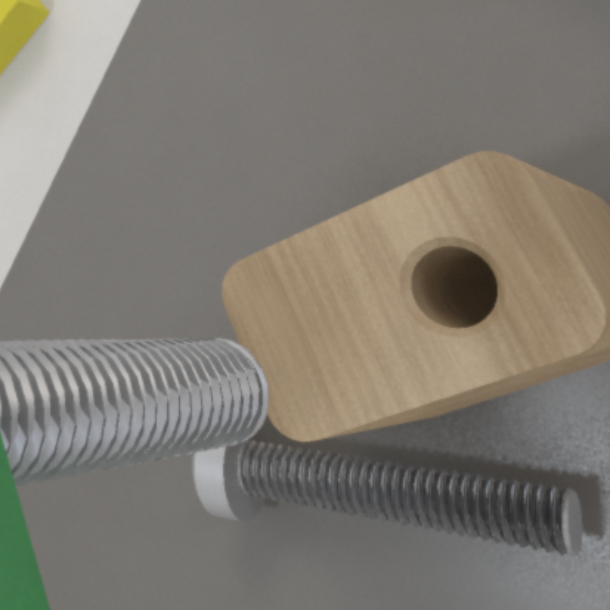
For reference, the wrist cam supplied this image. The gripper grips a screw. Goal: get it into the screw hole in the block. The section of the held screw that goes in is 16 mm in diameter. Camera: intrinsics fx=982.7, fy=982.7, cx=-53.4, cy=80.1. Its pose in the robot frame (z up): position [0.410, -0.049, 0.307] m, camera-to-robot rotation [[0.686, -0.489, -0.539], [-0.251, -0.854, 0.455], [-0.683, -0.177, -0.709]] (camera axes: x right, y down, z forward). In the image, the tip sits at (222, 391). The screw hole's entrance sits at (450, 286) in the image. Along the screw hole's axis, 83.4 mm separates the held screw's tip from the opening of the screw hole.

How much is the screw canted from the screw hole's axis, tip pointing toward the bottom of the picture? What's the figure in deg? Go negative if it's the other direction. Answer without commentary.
0

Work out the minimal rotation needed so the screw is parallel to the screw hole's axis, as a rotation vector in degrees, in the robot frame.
[0, 0, 0]

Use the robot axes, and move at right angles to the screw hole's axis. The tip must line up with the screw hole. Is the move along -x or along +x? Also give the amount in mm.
+x, 14.9 mm

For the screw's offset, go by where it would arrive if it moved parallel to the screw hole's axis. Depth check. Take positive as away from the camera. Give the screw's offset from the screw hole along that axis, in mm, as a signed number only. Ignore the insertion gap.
+9.6

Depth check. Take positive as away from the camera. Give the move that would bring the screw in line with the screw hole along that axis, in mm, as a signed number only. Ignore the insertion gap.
-9.6

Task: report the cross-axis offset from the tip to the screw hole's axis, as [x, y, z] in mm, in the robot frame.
[14.9, 13.3, 0.0]

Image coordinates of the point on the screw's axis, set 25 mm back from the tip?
(131, 399)

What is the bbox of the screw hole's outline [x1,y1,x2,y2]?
[408, 245, 495, 328]

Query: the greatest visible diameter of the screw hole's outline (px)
89 px

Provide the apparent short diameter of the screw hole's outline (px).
80 px

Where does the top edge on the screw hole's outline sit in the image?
(445, 245)

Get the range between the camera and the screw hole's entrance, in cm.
23.5 cm

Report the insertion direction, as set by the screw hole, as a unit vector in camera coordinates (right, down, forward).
[0.68, 0.18, 0.71]

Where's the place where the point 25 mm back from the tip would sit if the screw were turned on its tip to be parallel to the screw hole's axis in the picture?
(131, 399)

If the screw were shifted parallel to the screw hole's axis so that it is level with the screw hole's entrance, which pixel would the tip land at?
(413, 372)

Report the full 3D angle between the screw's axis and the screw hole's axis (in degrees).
0 degrees
